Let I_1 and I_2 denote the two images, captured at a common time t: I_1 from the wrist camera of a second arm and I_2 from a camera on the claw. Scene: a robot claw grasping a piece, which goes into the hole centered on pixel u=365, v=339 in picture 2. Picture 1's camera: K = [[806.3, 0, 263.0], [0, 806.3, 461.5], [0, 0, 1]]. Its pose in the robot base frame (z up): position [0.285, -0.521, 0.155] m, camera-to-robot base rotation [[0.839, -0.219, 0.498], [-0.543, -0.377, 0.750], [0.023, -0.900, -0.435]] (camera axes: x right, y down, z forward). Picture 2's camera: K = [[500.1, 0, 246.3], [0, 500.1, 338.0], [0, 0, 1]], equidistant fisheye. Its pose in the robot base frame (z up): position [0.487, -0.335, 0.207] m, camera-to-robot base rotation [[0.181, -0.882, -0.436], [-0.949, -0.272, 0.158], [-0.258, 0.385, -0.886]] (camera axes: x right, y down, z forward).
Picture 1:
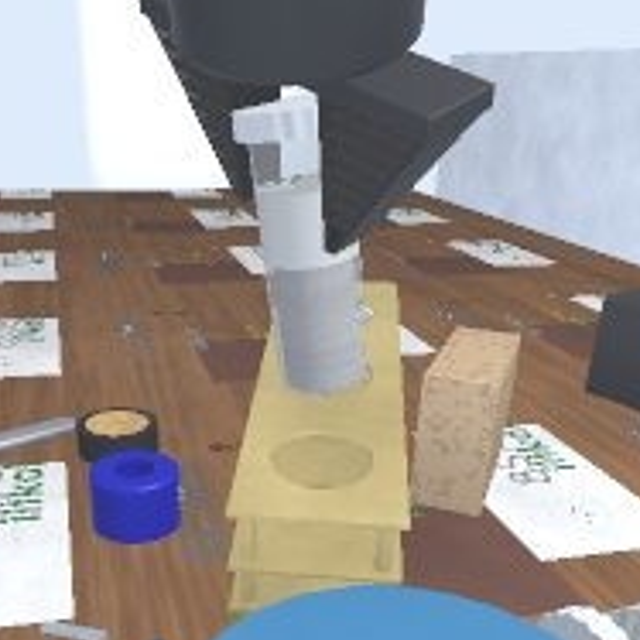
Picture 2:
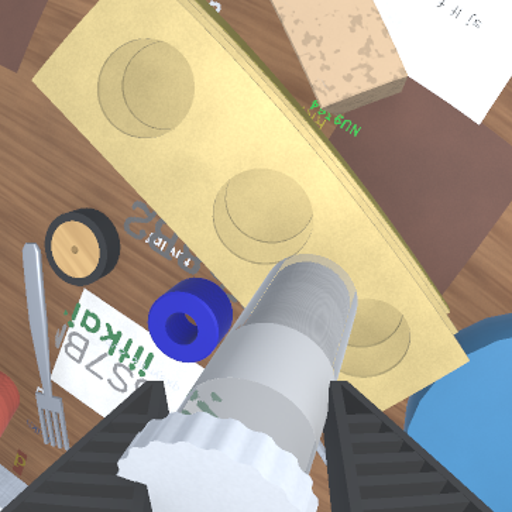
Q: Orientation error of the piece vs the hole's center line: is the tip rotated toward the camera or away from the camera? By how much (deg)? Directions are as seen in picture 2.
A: toward, 1°
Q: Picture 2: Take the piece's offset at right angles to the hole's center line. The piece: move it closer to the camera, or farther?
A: Farther
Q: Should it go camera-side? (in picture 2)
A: No.
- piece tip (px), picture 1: (324, 379)
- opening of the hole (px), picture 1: (321, 458)
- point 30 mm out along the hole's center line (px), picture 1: (326, 371)
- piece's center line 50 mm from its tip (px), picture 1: (308, 224)
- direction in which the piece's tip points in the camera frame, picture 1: [0.13, 0.86, 0.49]
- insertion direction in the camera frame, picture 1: [0.00, 0.82, 0.58]
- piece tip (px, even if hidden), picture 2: (310, 296)
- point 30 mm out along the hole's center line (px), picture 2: (370, 393)
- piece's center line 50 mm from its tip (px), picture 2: (262, 400)
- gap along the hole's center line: 12 mm
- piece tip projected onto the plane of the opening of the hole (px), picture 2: (312, 281)
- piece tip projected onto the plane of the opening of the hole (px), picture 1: (322, 410)
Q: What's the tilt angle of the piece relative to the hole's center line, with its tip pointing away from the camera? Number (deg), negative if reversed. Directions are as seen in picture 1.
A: -5
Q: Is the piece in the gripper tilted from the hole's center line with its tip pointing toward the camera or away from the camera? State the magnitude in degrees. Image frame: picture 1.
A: toward, 5°
